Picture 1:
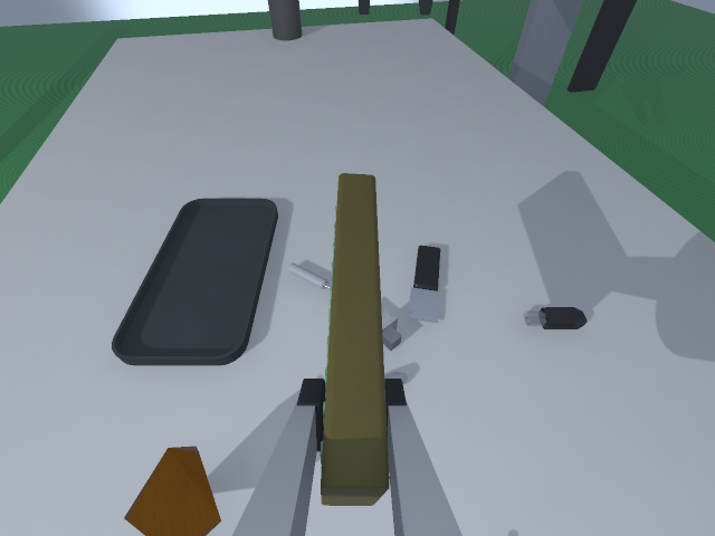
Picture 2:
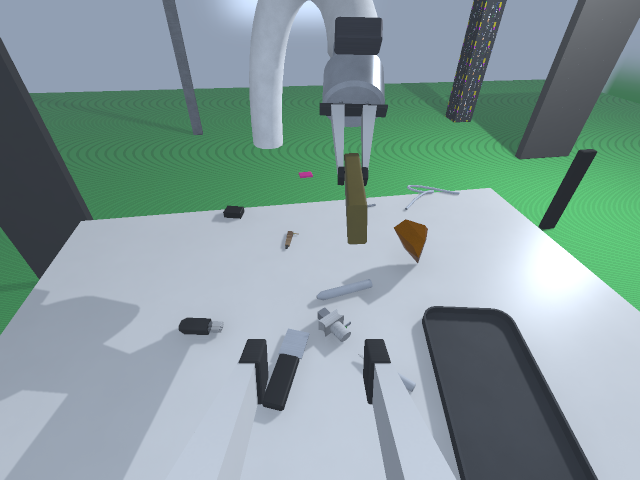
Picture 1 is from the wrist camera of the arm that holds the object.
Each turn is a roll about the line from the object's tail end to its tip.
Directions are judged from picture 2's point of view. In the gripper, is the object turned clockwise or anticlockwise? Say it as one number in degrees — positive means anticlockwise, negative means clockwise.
4
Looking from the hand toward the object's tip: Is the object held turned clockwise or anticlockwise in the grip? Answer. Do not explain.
clockwise
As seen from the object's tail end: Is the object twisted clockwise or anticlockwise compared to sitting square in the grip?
clockwise
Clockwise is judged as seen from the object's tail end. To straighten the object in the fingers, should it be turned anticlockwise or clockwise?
anticlockwise
